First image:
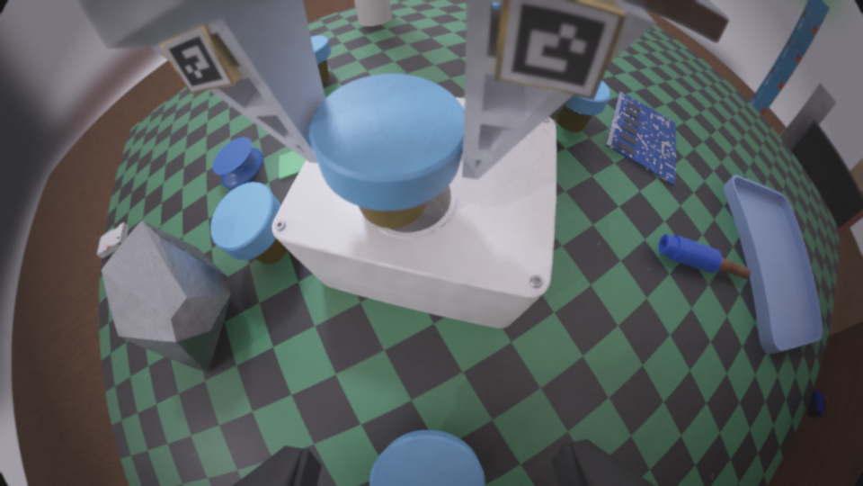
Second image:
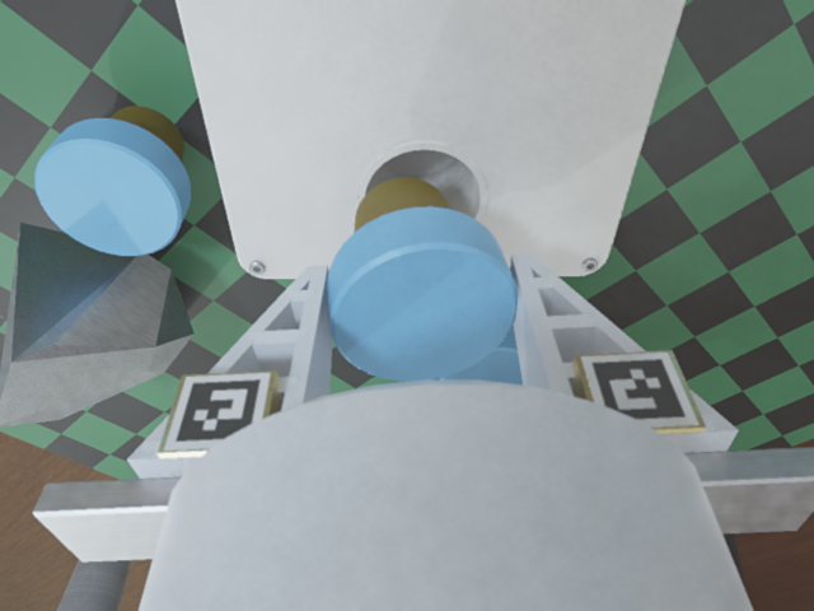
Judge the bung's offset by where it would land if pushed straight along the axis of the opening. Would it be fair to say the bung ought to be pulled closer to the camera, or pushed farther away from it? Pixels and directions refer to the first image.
pushed

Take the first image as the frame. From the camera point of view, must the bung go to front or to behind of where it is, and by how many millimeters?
To behind, 1 mm

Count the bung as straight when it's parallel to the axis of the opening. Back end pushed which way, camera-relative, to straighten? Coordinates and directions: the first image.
Away from the camera.

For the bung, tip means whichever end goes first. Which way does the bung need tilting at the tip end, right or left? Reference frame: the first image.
Right

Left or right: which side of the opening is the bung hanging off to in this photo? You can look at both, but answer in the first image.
left

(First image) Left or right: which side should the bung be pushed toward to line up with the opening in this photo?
right

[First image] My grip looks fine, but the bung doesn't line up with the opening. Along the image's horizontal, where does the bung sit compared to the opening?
To the left of it.
